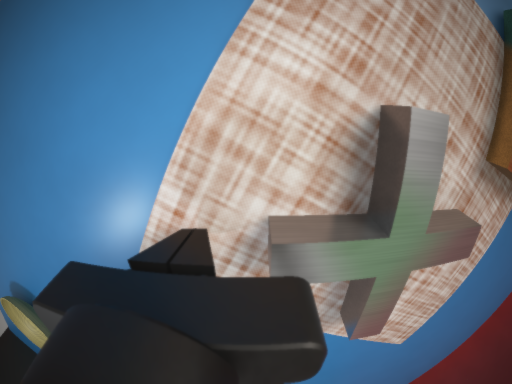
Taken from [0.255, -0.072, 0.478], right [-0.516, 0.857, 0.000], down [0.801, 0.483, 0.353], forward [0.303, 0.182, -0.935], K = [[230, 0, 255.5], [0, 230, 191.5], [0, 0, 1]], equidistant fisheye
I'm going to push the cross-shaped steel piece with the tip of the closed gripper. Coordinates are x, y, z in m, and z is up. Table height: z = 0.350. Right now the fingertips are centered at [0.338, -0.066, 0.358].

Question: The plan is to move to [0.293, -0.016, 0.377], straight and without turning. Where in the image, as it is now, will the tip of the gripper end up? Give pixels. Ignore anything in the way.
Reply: [311, 235]

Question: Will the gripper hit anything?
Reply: Yes.

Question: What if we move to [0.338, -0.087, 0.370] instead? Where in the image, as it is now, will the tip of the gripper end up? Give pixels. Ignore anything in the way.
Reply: [160, 229]

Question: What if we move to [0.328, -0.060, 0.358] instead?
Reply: [211, 228]
